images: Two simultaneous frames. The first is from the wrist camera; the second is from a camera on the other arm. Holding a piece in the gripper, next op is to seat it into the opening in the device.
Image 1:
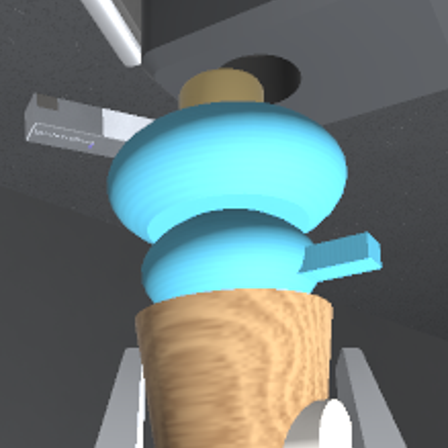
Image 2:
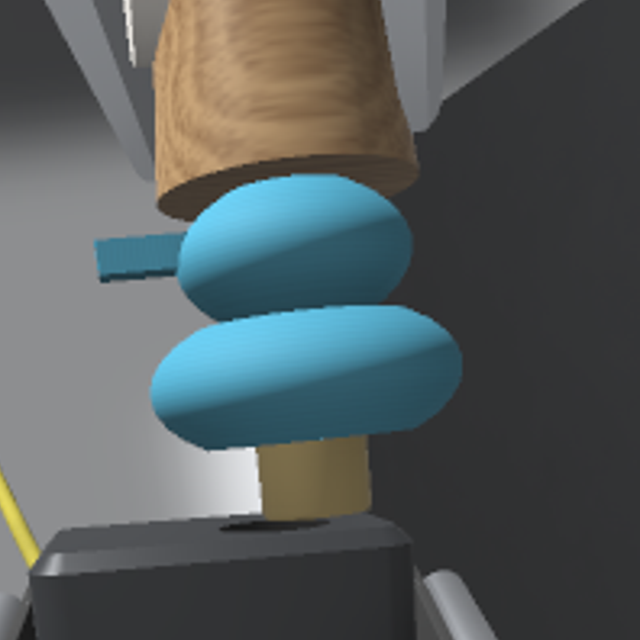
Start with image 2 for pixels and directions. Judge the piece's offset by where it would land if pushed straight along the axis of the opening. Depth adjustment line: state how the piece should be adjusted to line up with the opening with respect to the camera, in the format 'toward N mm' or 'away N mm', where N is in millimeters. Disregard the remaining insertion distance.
away 1.1 mm

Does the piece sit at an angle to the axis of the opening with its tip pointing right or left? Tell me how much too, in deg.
right, 2 degrees

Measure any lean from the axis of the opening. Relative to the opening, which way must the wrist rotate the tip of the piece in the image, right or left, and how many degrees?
Left, 2 degrees
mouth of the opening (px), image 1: (256, 82)
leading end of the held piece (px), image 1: (220, 93)
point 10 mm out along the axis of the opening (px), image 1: (257, 155)
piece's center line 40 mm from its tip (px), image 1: (236, 395)
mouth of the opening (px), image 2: (274, 525)
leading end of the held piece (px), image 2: (317, 513)
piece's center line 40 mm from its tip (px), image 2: (276, 77)
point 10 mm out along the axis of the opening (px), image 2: (267, 426)
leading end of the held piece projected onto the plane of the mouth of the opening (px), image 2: (318, 523)
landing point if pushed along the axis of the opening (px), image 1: (220, 85)
